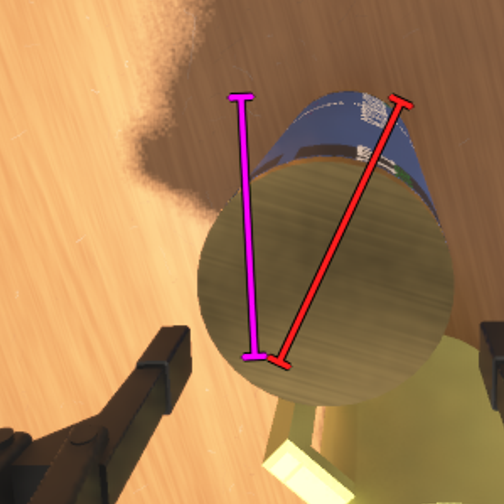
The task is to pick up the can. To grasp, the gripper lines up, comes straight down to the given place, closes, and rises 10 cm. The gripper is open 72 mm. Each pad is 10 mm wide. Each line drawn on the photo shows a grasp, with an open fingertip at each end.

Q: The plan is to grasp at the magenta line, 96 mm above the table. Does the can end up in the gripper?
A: No.
